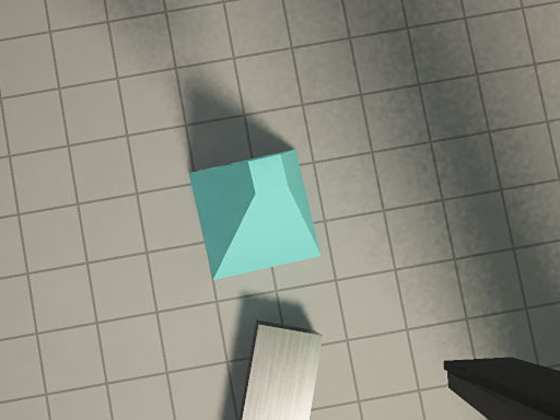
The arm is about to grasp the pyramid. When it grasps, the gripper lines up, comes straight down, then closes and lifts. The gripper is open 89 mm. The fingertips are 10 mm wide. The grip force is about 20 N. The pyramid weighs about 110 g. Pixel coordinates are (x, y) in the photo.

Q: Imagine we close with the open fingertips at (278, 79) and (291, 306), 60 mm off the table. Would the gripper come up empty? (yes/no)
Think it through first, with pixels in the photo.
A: Way in: clear.
The fingers overlap it by 30 mm from their tips.
Width at the pads: 27 mm
Once gripped, the pads press on it about 15° from head-on.
Weight: about 110 g
Center of mass: (257, 205), 9 mm horizontally from the middle of where it's gripped
The pads can hold that.
Answer: no
